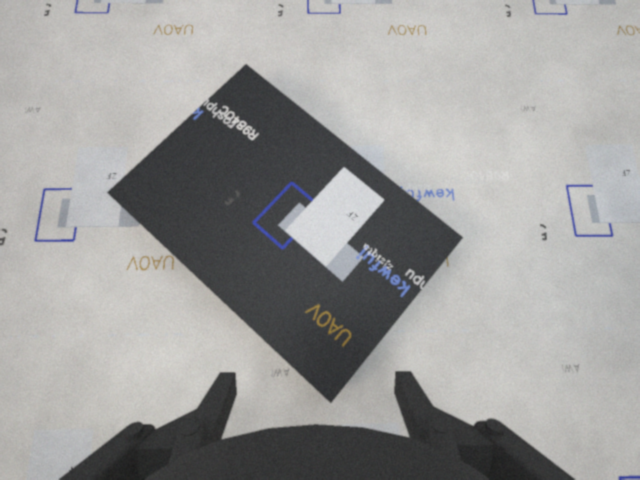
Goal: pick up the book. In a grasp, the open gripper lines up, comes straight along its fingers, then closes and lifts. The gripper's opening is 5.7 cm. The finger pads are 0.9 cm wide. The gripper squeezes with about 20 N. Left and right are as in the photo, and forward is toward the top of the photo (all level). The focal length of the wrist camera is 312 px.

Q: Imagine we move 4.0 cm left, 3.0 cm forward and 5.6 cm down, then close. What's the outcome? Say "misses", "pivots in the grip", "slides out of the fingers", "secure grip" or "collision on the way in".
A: misses

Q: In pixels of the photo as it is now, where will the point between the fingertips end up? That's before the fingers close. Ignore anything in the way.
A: (244, 300)

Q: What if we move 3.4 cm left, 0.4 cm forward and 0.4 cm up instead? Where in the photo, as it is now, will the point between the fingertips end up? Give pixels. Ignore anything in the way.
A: (217, 373)

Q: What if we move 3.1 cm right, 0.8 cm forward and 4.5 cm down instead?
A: (376, 343)

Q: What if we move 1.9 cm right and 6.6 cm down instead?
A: (349, 354)

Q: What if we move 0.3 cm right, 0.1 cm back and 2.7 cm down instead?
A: (321, 370)
